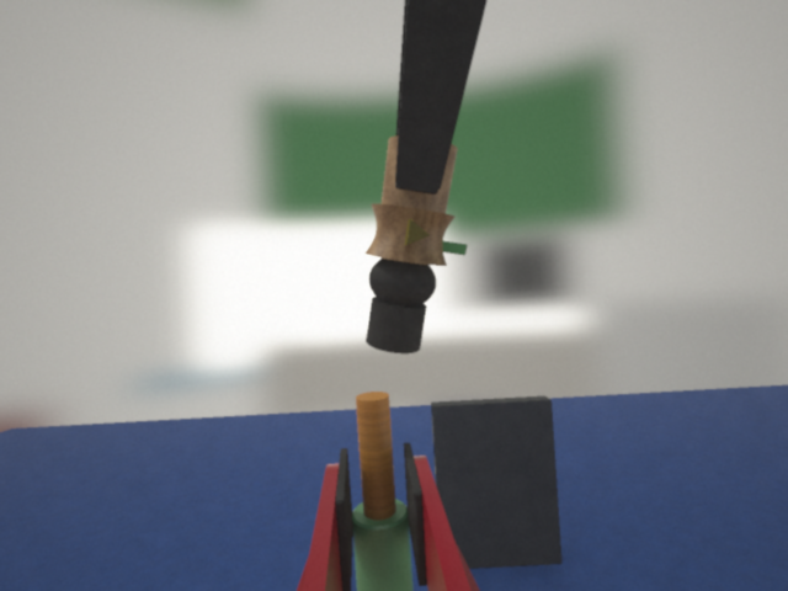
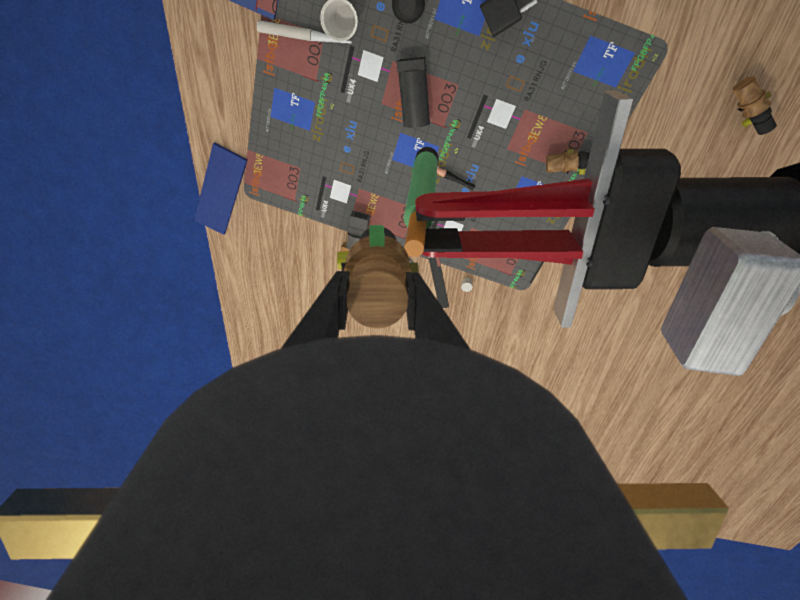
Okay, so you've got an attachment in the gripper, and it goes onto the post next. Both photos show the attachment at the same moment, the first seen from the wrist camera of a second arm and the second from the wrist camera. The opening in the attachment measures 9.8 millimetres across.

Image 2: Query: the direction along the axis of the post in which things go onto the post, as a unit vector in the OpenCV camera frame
[0.10, -0.58, 0.81]
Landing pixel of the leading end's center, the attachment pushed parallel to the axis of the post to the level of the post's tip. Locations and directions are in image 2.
x=381, y=233
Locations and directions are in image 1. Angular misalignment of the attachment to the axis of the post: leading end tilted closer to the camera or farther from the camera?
Farther
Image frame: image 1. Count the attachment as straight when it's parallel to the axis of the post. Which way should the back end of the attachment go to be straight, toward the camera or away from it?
Away from the camera, by 8°.
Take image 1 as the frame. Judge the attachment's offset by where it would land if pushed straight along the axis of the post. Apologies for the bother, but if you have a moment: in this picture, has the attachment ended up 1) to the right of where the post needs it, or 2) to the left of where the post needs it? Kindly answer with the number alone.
1
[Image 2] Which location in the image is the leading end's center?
x=378, y=245
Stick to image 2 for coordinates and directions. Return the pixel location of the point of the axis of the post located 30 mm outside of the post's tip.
x=408, y=284
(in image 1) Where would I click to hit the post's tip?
x=372, y=396
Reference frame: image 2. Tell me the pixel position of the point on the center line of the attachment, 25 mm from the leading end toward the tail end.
x=377, y=264
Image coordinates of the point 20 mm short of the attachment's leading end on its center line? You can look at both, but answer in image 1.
x=402, y=281
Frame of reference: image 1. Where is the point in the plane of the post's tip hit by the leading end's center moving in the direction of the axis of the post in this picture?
x=395, y=380
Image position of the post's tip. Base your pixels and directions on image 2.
x=414, y=248
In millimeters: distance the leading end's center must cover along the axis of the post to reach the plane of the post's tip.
11.1 mm
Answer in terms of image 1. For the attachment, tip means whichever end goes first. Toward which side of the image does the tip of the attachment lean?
Left
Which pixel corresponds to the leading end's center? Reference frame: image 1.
x=392, y=345
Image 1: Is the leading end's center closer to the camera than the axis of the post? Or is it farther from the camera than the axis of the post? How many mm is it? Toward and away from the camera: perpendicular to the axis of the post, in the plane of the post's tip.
15.4 mm farther
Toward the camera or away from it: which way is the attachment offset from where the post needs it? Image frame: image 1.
Away
